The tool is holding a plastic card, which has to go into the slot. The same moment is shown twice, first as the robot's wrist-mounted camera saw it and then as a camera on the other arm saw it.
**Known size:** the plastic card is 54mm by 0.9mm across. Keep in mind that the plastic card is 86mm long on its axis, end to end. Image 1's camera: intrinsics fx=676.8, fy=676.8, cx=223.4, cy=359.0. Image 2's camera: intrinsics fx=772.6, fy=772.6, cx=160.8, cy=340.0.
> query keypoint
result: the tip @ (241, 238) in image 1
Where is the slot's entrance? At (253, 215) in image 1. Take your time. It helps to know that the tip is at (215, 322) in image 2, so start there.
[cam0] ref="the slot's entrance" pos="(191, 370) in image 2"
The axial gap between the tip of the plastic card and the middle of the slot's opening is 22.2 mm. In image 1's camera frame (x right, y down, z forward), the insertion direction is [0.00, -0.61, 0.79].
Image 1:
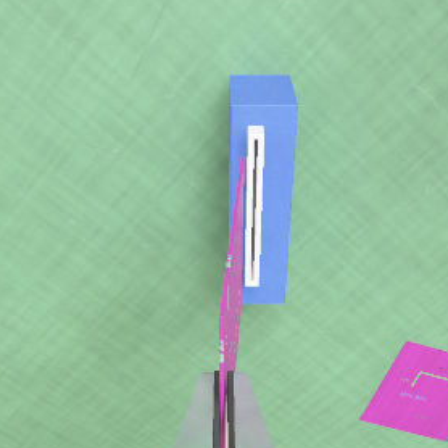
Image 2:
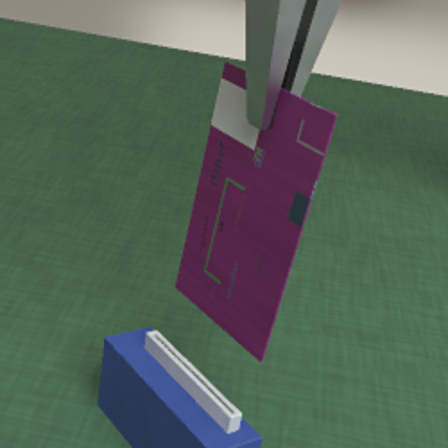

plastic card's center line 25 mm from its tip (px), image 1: (237, 277)
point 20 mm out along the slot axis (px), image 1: (256, 242)
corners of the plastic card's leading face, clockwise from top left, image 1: (241, 161), (244, 161), (241, 304), (238, 304)
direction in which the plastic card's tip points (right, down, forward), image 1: [0.07, -0.61, 0.79]
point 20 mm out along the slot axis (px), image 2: (199, 326)
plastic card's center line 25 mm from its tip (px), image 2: (231, 261)
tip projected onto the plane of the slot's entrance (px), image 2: (206, 371)
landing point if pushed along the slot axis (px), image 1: (240, 208)

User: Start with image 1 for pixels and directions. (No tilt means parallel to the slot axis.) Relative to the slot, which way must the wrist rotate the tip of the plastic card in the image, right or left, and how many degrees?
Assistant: Left, 4 degrees

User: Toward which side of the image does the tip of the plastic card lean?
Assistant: Right

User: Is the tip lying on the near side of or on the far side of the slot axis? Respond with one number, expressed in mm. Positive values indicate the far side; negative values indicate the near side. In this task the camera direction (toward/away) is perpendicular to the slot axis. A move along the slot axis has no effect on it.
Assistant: -3.2

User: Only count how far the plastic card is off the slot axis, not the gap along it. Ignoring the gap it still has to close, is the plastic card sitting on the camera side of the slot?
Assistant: Yes

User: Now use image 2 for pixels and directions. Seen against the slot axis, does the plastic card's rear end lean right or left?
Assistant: right

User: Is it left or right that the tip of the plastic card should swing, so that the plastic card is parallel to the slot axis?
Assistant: right
